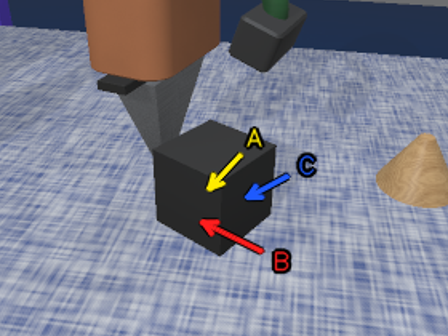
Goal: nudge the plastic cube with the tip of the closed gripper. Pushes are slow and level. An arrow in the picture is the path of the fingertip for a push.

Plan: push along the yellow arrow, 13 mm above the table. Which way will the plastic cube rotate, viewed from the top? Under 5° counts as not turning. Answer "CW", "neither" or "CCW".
CCW
